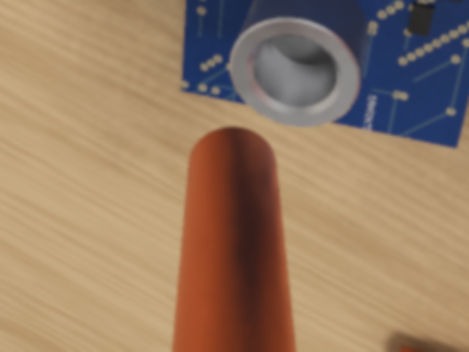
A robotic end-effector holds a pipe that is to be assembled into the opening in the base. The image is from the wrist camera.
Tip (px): (232, 166)
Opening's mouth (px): (293, 75)
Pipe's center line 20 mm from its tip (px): (233, 252)
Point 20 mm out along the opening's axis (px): (269, 156)
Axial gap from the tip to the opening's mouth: 21.7 mm
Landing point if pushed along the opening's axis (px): (263, 78)
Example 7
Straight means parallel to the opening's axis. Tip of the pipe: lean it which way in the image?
Right
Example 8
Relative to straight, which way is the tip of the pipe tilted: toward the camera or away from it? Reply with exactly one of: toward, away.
away
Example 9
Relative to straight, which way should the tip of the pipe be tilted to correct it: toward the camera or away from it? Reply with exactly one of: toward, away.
toward
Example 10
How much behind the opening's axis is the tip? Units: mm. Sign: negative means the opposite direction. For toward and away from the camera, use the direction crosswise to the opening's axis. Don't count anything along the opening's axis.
2.6
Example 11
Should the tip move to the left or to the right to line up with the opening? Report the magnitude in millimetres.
4.5 mm right
